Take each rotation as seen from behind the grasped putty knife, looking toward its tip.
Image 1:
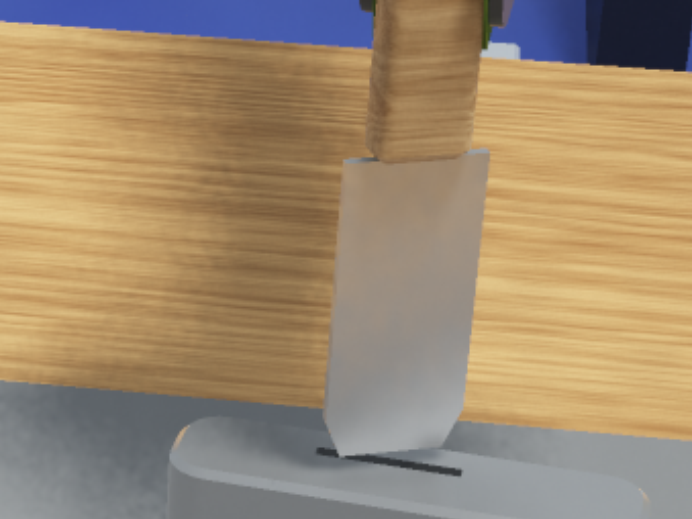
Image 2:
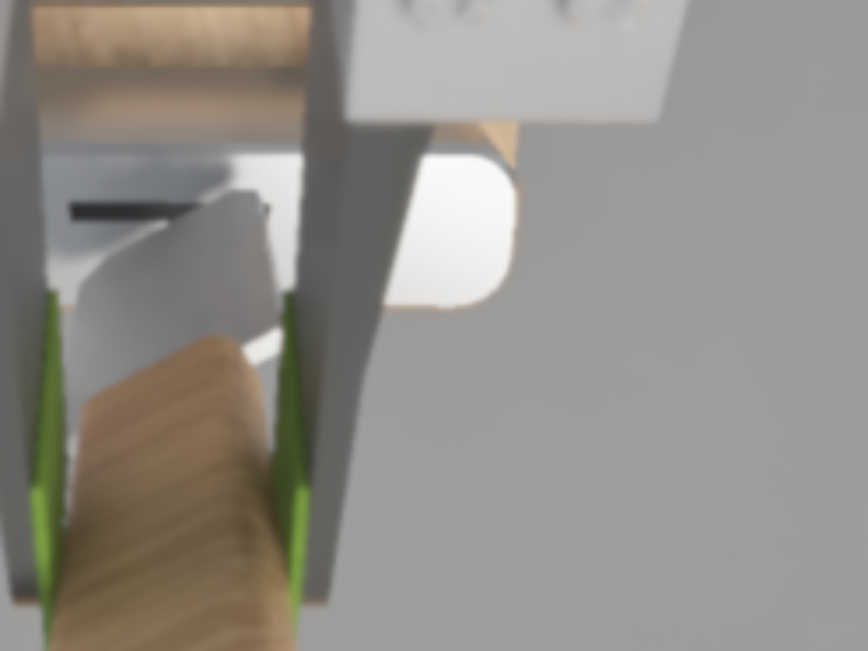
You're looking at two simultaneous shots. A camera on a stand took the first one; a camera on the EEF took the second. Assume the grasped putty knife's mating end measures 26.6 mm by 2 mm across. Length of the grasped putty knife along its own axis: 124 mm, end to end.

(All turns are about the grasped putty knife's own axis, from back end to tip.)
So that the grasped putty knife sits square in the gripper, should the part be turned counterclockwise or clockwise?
Clockwise

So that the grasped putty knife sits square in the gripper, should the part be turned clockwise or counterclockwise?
Clockwise
